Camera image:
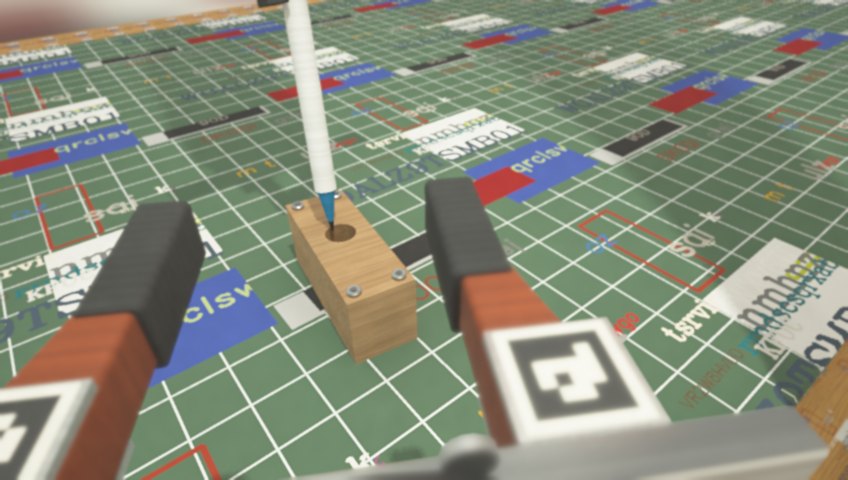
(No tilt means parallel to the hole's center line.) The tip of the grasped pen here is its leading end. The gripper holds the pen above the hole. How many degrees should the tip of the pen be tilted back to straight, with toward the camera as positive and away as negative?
-15°
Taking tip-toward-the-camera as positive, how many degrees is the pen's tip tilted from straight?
15 degrees
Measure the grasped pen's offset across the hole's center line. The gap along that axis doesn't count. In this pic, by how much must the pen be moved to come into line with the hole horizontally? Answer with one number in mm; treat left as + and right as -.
-3.8 mm
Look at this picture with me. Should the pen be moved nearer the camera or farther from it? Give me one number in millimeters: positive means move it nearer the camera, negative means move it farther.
+2.6 mm
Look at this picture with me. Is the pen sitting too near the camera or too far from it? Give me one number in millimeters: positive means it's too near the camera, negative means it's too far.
-2.6 mm
